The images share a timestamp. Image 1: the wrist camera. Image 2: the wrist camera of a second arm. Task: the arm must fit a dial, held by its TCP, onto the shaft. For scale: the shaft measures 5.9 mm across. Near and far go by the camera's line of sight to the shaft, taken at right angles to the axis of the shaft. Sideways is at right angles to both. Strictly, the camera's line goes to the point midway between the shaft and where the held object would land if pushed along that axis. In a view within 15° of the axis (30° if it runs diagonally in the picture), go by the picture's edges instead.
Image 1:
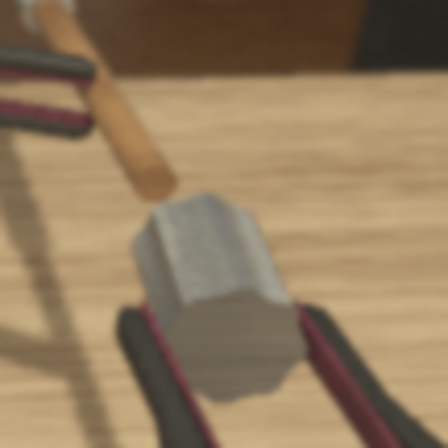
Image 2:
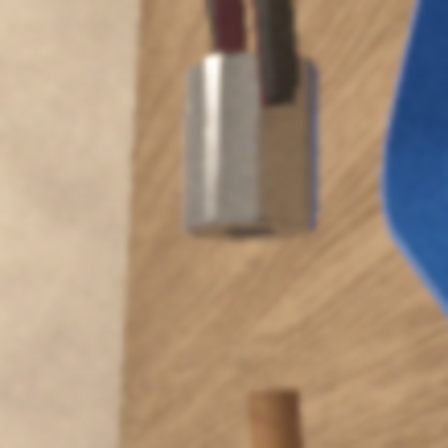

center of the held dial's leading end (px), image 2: [248, 231]
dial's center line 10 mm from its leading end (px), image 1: [213, 294]
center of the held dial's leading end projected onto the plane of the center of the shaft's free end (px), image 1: [150, 174]

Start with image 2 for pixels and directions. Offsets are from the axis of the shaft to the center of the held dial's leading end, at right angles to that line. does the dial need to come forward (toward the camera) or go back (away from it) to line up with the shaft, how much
back, 1 mm

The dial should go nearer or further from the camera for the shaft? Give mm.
Further, 1 mm.
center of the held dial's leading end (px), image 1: [195, 246]
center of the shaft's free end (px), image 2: [273, 392]
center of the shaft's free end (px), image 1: [156, 184]
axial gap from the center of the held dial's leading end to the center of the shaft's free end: 20 mm
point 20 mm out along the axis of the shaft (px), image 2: [259, 230]
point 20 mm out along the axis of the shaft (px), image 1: [202, 259]
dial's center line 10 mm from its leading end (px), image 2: [250, 150]
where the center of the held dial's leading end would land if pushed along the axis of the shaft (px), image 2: [261, 391]

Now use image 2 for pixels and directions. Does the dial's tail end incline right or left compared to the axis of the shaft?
right

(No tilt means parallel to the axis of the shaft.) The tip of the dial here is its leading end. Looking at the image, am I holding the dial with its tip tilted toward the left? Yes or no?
Yes

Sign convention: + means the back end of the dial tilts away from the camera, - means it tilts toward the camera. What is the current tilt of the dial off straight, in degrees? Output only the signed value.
-4.5

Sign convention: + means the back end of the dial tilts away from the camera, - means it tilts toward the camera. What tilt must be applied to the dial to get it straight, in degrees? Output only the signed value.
+4.5
